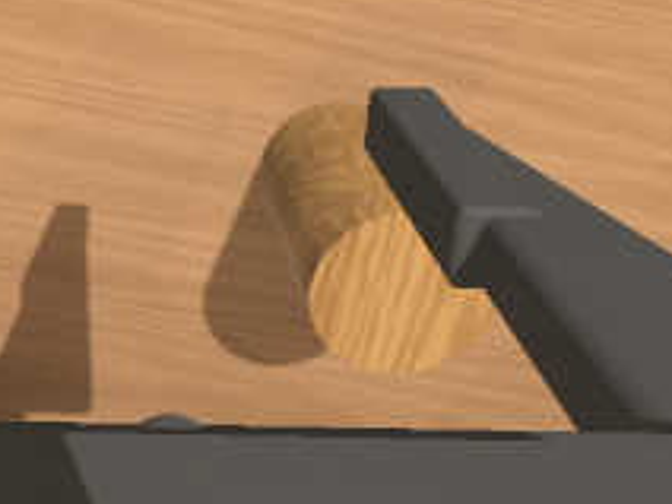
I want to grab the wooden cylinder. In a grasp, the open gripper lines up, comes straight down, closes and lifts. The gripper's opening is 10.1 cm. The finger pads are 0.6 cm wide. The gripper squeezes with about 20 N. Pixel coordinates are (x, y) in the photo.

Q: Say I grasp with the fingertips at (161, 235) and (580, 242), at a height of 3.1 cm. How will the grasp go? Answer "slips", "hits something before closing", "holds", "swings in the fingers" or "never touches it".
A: holds
